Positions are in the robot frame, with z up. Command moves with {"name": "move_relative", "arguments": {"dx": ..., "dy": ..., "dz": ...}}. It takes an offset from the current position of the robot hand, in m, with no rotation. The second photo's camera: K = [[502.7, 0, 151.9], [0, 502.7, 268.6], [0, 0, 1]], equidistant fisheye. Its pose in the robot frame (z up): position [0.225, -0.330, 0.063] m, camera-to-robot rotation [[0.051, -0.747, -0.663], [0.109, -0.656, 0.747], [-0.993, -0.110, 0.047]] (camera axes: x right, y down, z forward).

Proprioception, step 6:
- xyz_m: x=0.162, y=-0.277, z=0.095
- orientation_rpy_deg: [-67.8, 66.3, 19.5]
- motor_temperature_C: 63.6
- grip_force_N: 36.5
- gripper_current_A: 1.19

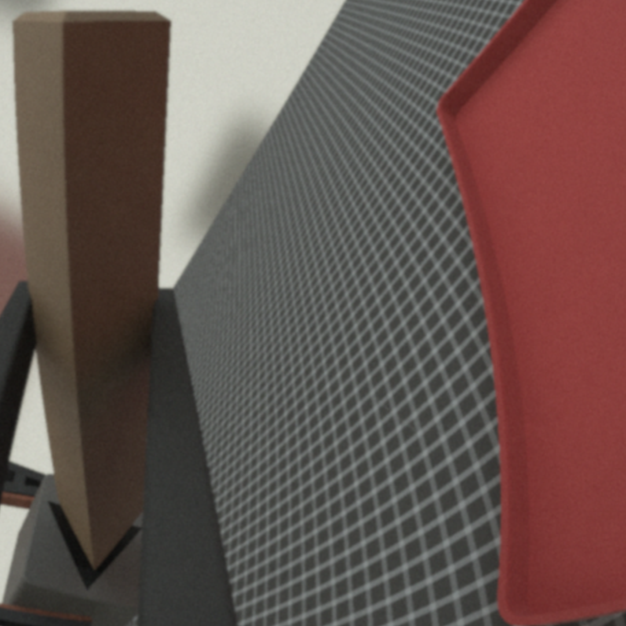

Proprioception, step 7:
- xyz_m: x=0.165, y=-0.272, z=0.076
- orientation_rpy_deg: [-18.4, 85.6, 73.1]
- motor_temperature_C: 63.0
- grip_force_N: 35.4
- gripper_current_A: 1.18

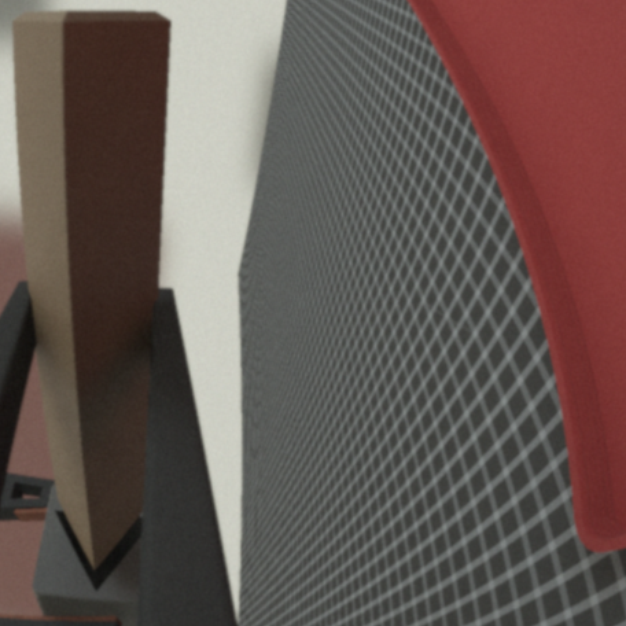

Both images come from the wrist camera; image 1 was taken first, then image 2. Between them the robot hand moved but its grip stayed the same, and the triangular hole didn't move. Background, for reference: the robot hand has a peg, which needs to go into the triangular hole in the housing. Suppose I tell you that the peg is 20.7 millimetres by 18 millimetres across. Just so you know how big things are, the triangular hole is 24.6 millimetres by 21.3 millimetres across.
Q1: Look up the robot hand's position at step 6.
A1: x=0.162, y=-0.277, z=0.095
